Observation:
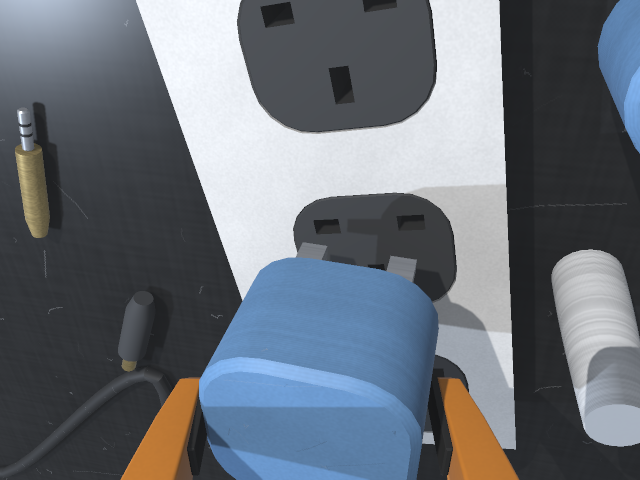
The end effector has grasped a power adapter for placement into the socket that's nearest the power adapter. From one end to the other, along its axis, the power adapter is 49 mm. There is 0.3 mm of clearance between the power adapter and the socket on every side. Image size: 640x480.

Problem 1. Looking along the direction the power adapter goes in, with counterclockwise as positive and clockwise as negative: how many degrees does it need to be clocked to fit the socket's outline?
12°
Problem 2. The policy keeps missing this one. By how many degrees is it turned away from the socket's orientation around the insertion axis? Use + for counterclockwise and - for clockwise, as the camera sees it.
-12°
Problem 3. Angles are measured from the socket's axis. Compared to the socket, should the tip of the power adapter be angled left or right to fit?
Left.
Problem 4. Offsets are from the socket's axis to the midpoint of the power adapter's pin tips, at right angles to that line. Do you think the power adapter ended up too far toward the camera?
No
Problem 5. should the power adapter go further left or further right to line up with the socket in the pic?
further right
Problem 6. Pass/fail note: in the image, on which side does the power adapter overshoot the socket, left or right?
Left
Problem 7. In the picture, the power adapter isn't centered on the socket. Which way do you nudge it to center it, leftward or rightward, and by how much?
Rightward, 2 mm
